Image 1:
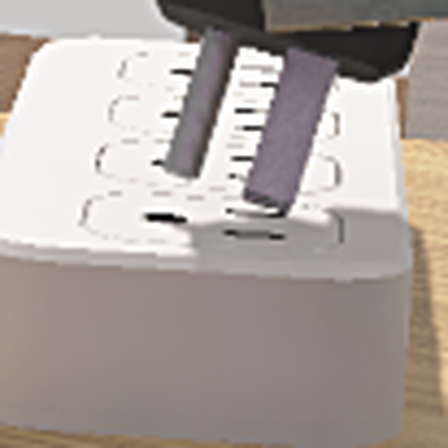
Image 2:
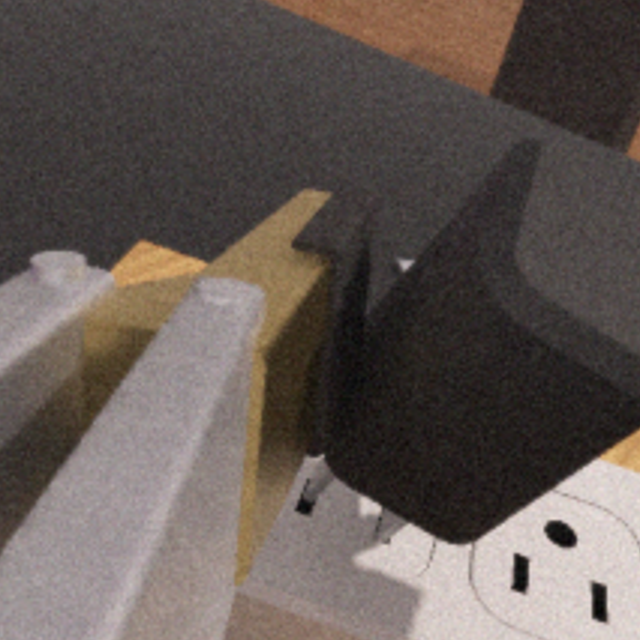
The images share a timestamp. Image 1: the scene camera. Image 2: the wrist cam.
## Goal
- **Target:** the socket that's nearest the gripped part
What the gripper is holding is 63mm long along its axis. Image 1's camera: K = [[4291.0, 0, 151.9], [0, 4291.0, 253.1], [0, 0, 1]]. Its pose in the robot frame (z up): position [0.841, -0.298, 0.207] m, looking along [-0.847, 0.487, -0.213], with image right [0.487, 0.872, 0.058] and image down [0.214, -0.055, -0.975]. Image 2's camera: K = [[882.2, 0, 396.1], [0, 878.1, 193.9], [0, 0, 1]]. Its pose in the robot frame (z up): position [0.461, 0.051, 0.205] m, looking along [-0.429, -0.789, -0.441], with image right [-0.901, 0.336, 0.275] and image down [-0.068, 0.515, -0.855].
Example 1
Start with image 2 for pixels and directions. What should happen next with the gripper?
Swing the gripped part's back end 16° left and 14° away from the camera, pivoting on its tip. Move the gripped part 1.4 mm away from the camera. Then slide it straight in.
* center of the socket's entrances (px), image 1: (212,221)
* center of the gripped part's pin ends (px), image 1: (225,191)
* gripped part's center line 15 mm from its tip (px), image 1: (262,73)
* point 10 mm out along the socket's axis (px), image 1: (217,140)
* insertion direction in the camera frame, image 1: [-0.06, 0.98, 0.21]
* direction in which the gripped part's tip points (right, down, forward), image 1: [-0.30, 0.95, -0.06]
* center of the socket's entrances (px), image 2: (354,487)
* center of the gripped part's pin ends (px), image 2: (358,476)
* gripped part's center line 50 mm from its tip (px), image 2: (540,308)
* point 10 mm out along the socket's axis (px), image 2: (371,442)
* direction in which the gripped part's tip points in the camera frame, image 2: [-0.47, 0.61, 0.63]
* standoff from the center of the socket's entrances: 3.8 mm
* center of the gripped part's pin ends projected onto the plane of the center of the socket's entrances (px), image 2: (352,493)
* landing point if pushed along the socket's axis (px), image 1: (223,222)
